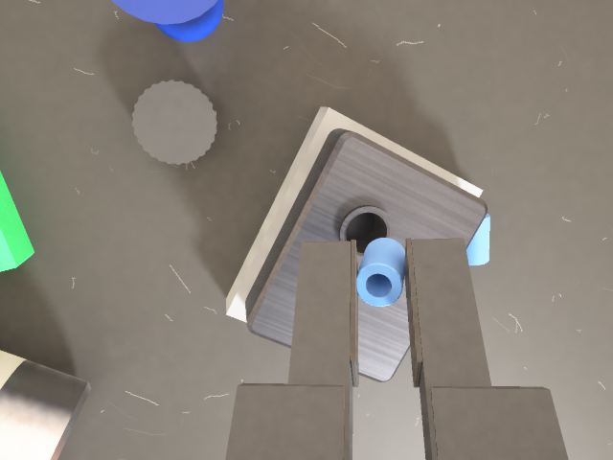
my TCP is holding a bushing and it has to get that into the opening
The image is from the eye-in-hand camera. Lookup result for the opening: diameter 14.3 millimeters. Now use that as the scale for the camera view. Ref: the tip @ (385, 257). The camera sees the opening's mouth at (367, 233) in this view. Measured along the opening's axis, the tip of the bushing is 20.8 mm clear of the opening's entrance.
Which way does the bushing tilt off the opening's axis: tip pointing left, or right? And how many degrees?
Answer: right, 22 degrees

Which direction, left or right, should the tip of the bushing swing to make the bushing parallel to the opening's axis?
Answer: left

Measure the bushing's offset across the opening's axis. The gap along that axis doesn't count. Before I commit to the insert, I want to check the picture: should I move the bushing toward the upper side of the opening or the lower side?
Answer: Move it toward the upper side in the picture.

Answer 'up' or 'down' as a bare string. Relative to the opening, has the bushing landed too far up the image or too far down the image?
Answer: down

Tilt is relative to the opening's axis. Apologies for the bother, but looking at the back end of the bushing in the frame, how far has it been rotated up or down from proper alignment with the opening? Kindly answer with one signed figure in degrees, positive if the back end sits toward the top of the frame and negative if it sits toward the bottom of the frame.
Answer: -4°
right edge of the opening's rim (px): (387, 232)
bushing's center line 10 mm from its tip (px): (381, 270)
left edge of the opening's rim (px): (346, 234)
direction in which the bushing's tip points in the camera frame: [0.23, -0.33, 0.92]
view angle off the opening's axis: 22 degrees
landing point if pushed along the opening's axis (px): (366, 238)
